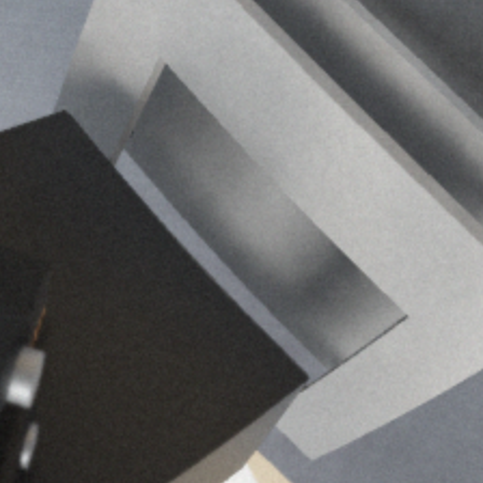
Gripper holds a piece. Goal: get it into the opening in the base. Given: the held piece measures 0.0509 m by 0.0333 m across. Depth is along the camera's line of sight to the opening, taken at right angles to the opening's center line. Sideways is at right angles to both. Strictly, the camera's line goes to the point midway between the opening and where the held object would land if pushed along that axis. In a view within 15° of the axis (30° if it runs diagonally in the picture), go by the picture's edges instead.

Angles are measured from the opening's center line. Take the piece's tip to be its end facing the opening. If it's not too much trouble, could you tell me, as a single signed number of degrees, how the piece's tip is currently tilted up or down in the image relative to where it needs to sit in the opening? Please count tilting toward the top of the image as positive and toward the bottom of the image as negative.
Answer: -5°
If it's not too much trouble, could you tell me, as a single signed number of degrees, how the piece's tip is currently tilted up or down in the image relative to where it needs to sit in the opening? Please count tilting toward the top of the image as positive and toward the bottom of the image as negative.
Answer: -5°
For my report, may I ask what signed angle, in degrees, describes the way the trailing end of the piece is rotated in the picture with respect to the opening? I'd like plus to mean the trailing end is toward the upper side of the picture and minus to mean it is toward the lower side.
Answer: +5°
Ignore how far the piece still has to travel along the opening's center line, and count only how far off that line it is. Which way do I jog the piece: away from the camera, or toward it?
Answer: toward
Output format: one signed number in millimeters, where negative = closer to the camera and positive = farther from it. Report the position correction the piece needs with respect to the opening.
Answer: -1.8
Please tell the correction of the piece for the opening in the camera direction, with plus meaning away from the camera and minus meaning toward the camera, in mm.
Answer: -1.8 mm
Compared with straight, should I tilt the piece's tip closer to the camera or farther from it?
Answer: Farther from the camera.
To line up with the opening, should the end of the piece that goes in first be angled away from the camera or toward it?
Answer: away
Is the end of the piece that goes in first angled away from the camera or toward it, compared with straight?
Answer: toward
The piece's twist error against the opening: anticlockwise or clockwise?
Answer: The twist error is anticlockwise.
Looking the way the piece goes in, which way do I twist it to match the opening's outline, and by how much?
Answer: Clockwise, 11°
